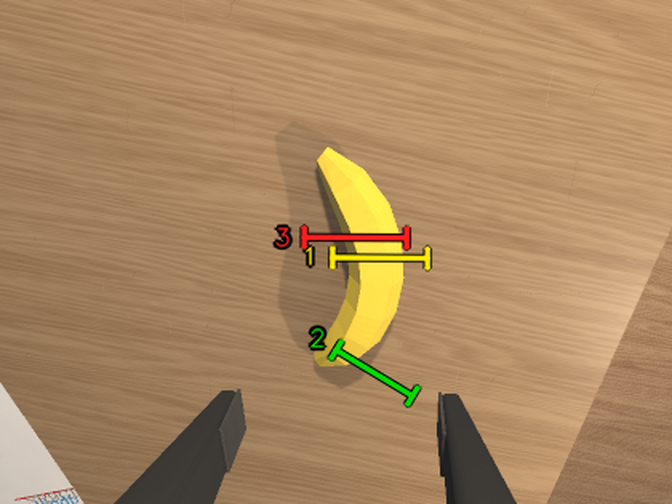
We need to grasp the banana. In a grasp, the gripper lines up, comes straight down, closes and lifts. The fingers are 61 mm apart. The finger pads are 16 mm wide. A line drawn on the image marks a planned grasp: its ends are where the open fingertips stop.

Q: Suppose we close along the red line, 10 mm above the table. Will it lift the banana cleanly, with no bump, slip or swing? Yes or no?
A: Yes
